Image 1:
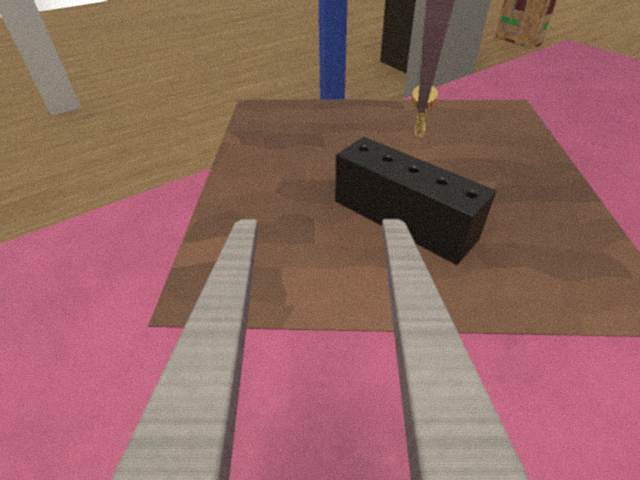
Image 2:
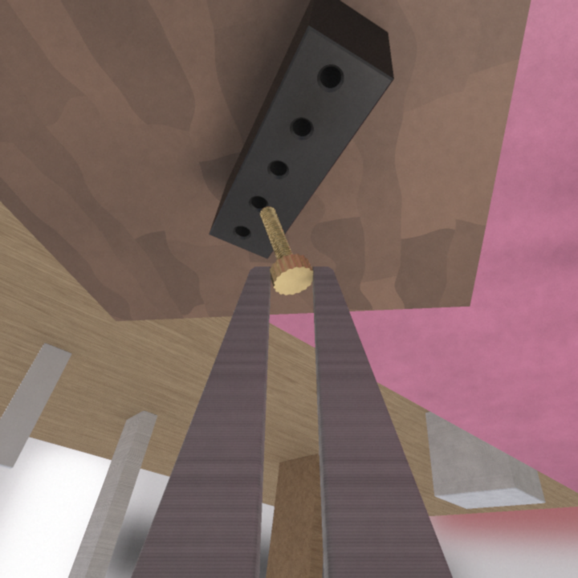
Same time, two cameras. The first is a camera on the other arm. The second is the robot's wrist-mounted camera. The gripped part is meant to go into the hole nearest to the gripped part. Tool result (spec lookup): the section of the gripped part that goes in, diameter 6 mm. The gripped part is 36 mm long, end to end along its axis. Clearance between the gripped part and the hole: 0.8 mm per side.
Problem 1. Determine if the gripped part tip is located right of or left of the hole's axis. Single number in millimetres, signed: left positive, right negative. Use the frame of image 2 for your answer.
1
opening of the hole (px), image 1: (413, 169)
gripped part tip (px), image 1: (419, 133)
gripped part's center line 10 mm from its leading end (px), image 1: (420, 123)
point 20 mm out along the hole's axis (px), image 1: (418, 144)
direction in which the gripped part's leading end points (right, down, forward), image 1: [0.13, 0.41, 0.90]
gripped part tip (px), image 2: (267, 212)
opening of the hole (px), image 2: (278, 169)
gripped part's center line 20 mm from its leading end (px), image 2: (281, 248)
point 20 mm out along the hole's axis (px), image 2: (271, 199)
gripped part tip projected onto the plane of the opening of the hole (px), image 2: (276, 170)
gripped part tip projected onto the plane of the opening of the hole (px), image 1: (413, 168)
